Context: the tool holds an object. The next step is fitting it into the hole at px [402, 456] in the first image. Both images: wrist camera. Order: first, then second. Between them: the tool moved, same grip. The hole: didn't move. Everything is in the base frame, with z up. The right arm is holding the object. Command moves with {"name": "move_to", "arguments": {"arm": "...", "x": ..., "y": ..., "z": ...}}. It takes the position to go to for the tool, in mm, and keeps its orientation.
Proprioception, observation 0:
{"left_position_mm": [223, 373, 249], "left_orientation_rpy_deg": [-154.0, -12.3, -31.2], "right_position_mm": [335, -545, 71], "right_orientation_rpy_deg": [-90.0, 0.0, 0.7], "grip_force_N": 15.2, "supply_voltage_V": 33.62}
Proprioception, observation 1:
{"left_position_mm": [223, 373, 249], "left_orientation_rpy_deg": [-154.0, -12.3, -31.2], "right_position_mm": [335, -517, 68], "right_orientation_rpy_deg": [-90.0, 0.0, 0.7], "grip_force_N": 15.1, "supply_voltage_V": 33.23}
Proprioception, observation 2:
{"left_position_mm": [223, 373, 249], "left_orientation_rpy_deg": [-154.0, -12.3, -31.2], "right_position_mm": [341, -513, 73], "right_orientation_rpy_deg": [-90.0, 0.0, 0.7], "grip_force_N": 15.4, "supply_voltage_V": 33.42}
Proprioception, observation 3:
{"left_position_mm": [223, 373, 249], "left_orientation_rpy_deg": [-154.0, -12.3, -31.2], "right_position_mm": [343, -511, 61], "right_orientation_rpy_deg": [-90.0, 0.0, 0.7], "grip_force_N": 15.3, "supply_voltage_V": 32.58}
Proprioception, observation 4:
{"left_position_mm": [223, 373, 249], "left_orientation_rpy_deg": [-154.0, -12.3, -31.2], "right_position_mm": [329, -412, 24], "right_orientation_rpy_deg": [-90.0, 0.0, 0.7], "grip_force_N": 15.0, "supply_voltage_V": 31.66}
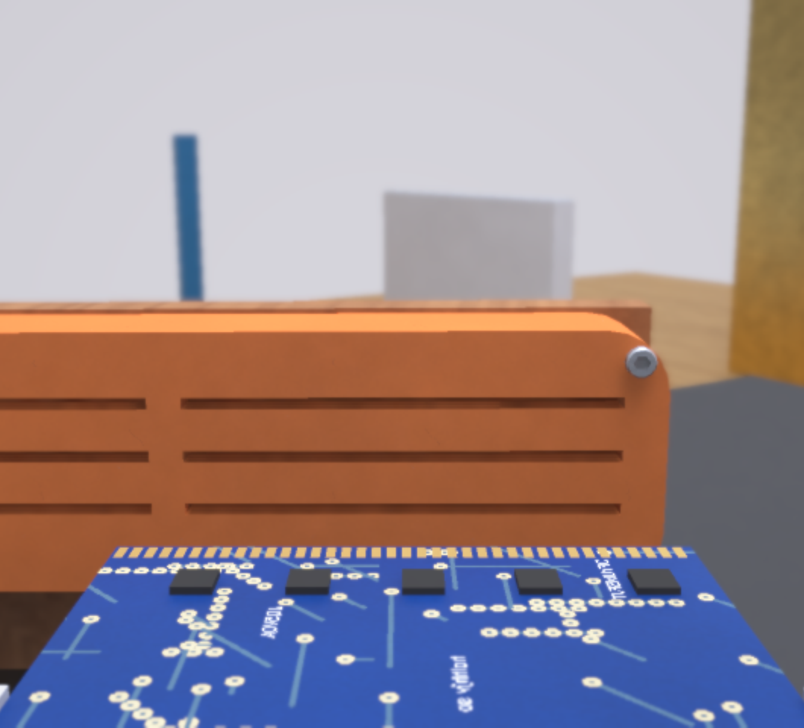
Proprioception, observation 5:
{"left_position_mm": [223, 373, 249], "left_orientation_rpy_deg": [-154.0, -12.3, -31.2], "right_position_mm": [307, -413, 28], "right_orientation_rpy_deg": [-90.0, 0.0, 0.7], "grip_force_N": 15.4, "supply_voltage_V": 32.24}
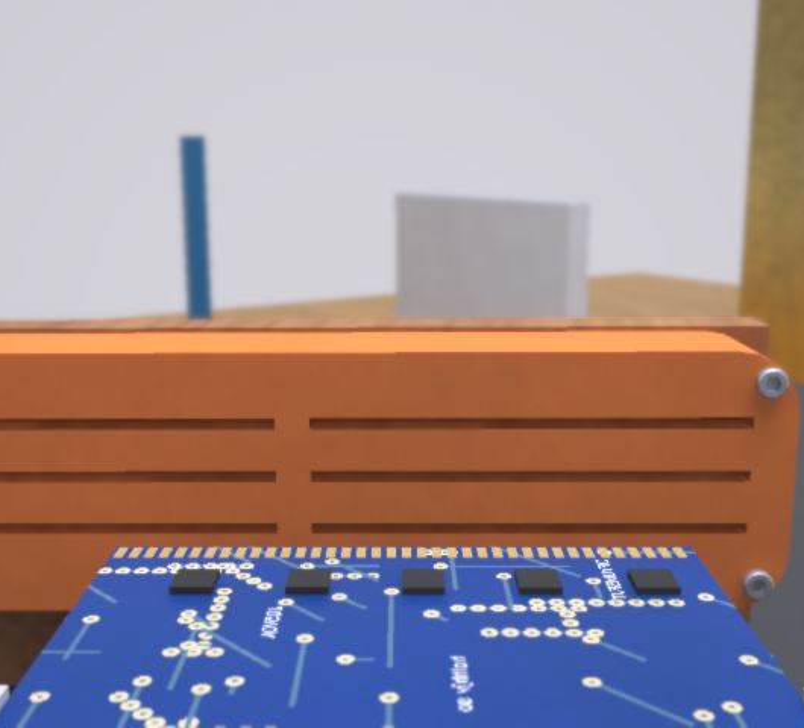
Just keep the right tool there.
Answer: {"name": "move_to", "arguments": {"arm": "right", "x": 307, "y": -413, "z": 28}}
